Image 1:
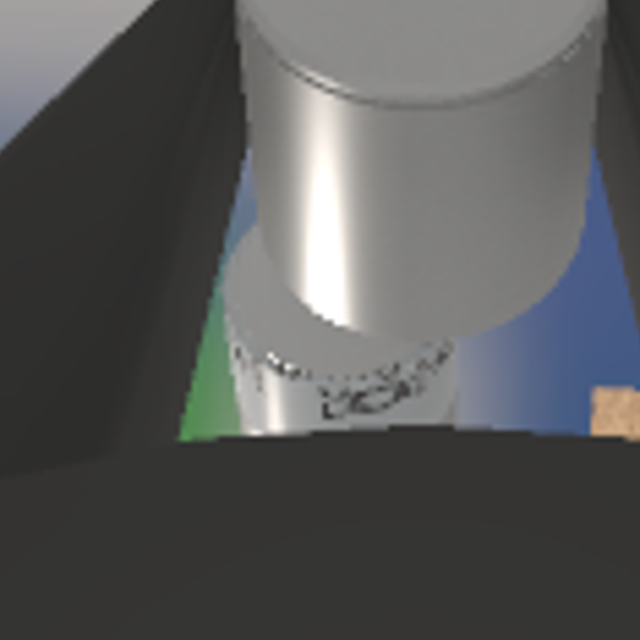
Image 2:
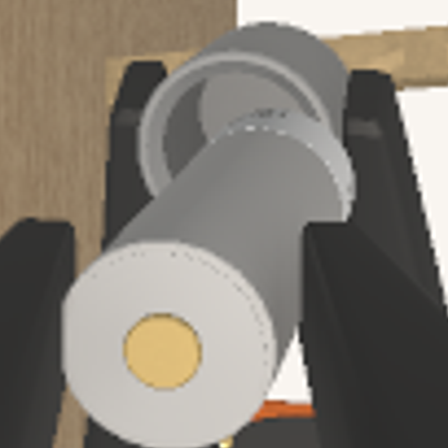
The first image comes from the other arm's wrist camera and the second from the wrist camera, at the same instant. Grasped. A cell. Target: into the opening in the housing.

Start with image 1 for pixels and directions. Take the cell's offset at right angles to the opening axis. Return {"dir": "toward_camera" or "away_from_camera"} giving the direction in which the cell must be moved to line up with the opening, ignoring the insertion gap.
{"dir": "away_from_camera"}

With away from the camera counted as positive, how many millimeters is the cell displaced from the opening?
-2.4 mm

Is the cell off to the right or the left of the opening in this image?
The left

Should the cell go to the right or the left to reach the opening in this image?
The right
